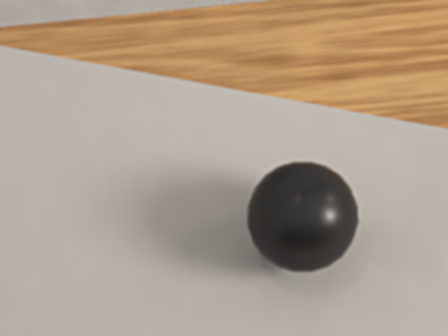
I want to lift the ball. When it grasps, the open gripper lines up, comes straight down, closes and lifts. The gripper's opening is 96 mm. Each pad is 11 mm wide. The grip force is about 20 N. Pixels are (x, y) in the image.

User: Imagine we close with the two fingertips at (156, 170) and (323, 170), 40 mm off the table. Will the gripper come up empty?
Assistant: Yes
